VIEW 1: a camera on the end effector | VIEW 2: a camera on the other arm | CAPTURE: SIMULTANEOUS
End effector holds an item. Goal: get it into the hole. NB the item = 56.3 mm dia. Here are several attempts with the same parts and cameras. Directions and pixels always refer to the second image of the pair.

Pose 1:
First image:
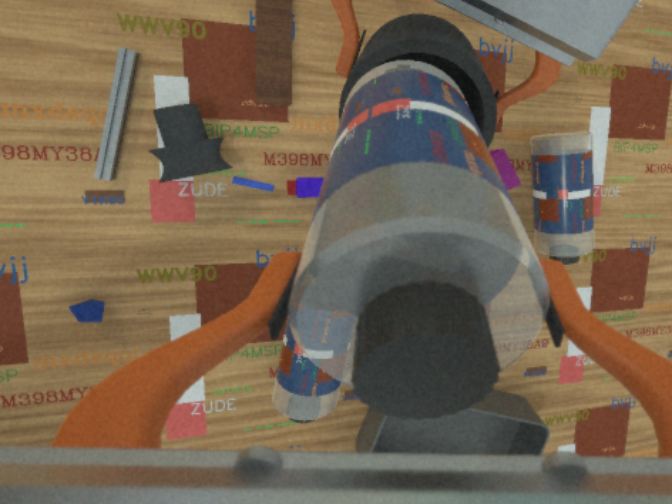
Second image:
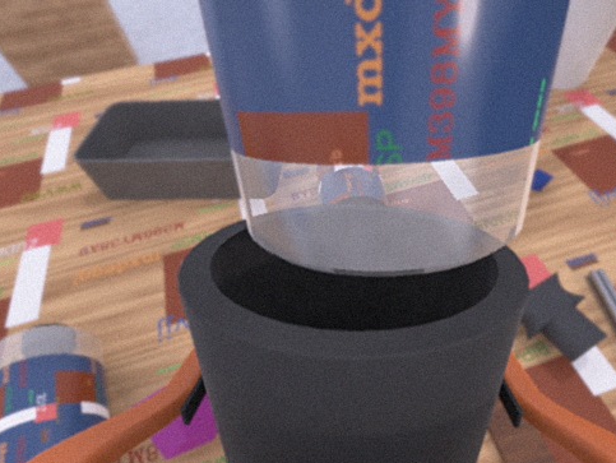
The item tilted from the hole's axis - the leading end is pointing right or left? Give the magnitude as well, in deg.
3.4° right

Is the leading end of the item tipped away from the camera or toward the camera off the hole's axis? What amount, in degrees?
1.3° away

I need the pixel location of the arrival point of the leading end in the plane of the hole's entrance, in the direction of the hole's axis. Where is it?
(380, 250)

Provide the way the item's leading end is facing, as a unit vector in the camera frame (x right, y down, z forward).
[0.04, 0.85, 0.53]

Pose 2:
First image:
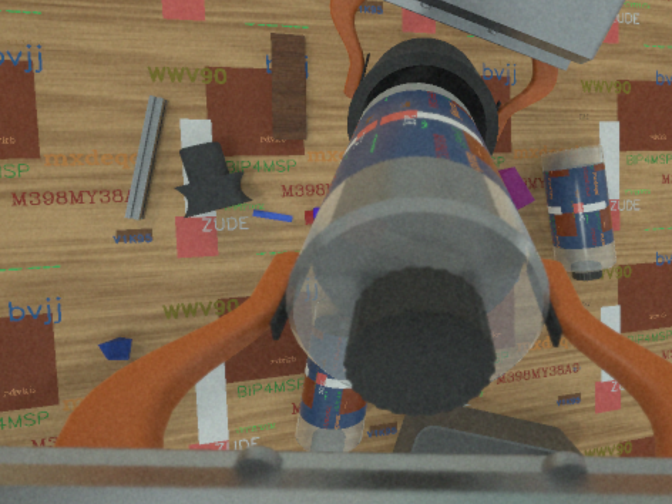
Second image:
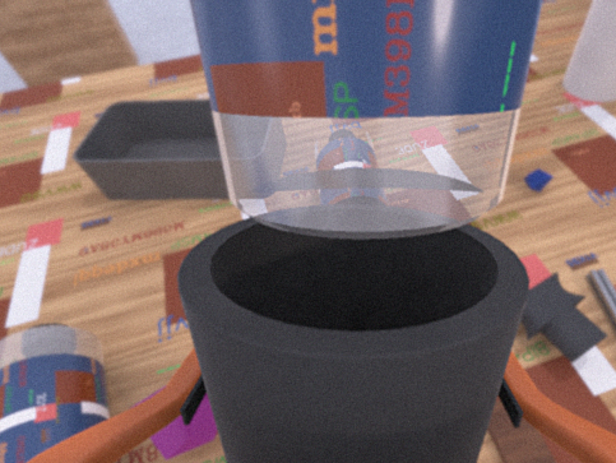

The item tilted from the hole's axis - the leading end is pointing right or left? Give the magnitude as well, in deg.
1.7° right

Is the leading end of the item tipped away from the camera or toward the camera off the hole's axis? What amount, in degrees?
0.7° away

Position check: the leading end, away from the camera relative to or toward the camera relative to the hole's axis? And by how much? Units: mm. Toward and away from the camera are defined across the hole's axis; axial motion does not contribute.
2.9 mm away

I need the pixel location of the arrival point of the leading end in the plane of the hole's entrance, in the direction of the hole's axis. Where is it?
(363, 245)

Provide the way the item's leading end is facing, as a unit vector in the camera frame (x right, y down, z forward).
[0.01, 0.85, 0.52]

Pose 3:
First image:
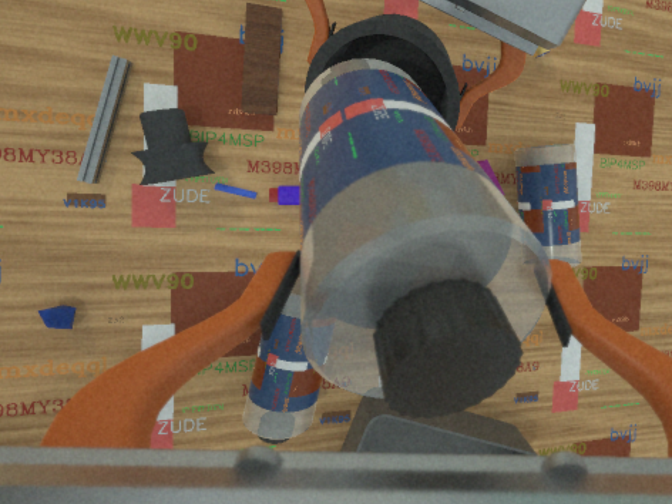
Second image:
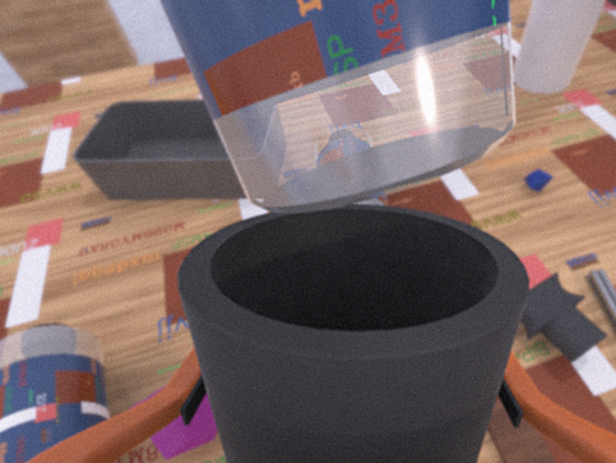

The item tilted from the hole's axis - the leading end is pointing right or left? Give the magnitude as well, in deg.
16.9° right

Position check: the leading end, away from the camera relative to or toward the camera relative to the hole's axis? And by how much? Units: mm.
5.9 mm away

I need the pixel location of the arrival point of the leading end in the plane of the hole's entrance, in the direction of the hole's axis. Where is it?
(372, 240)

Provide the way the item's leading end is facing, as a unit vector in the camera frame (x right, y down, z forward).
[0.27, 0.83, 0.49]

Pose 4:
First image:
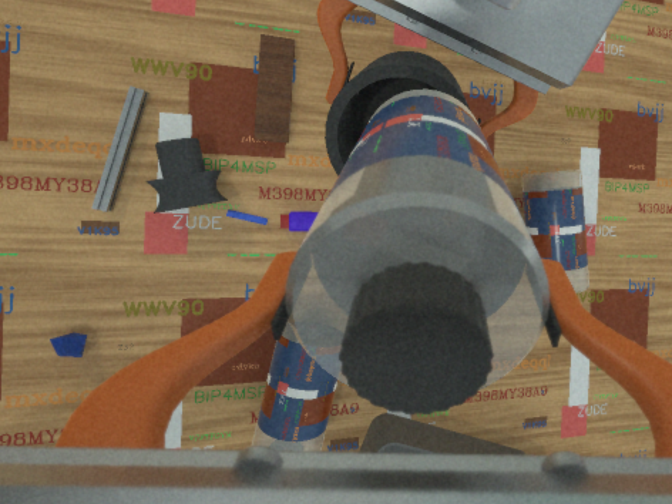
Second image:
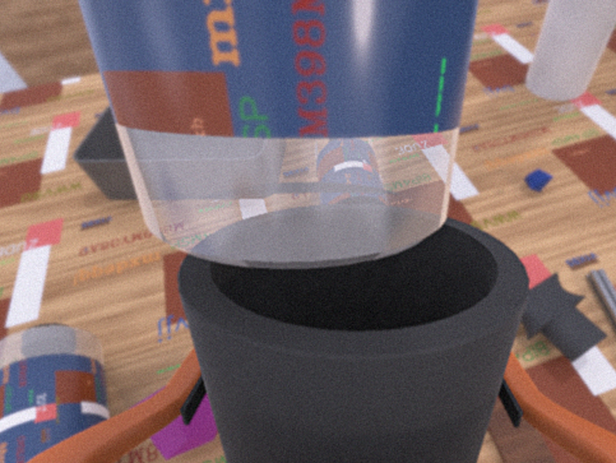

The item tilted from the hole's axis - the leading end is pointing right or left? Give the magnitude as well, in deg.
0.0°

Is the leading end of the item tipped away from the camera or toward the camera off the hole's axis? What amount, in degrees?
0.0°

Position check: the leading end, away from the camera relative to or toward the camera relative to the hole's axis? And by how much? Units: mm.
3.7 mm toward

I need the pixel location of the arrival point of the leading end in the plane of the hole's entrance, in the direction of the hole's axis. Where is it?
(307, 257)

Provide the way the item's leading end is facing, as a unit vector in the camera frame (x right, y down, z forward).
[-0.02, 0.86, 0.51]
